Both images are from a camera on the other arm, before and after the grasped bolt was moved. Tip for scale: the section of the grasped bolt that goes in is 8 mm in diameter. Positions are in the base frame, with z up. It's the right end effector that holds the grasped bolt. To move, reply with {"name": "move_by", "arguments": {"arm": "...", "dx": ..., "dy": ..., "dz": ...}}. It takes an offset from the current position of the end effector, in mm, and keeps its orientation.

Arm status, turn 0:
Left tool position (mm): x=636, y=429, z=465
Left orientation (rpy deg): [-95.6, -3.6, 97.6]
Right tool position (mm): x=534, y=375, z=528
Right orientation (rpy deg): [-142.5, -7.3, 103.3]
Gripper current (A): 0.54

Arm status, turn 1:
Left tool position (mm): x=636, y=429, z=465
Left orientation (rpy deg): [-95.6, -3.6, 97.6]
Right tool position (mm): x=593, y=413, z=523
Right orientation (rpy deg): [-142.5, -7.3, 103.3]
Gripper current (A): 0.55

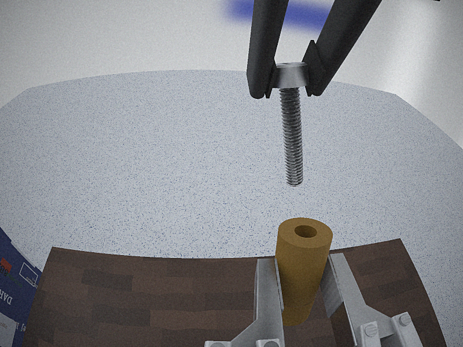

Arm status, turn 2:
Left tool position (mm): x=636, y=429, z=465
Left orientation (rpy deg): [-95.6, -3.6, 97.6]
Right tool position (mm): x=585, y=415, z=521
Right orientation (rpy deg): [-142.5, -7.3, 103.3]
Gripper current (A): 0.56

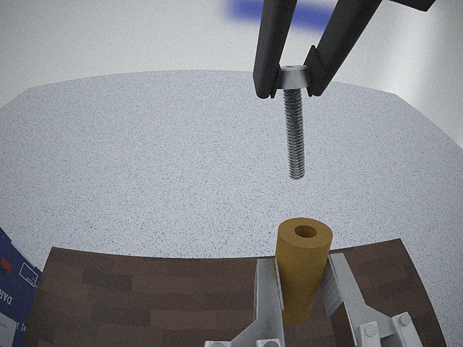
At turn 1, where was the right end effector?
x=593, y=413, z=523
